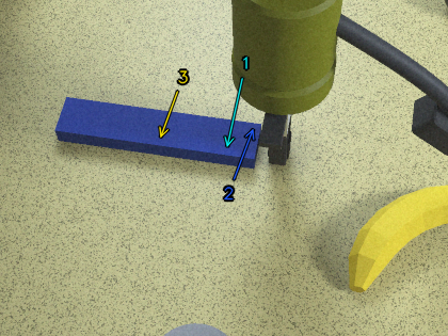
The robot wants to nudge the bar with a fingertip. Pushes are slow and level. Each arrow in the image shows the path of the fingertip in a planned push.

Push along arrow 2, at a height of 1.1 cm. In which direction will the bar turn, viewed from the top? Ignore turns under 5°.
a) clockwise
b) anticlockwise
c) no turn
b
